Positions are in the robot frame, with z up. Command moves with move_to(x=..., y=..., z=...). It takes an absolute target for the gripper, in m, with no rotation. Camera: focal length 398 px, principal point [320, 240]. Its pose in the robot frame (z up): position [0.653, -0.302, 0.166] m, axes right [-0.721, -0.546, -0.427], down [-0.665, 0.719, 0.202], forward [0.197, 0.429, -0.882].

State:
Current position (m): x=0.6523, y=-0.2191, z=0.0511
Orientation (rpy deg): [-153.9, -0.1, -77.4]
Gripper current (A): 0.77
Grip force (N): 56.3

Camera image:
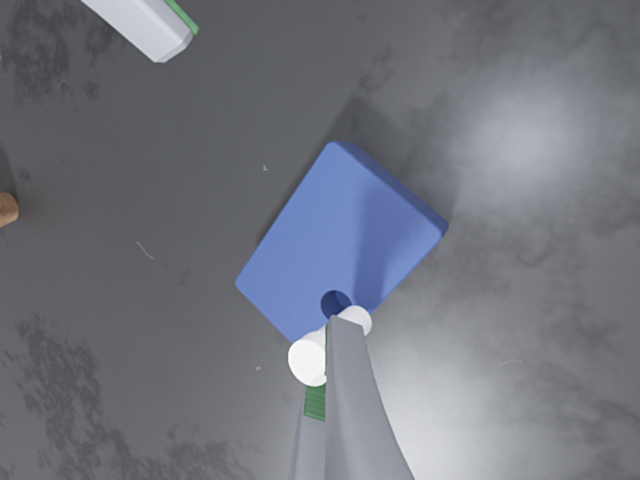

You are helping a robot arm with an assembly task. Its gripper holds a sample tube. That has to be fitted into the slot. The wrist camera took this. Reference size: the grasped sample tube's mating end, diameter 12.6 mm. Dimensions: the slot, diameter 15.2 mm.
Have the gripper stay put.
move_to(x=0.6523, y=-0.2191, z=0.0511)

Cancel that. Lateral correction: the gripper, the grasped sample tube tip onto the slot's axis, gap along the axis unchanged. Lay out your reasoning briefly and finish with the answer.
Now at x=0.6523, y=-0.2191, z=0.0511
Move by x=0.0102, y=0.0067, z=0.0000
x: 0.6523 + 0.0102 = 0.6625
y: -0.2191 + 0.0067 = -0.2124
z: 0.0511 + 0.0000 = 0.0511
=> move_to(x=0.6625, y=-0.2124, z=0.0511)
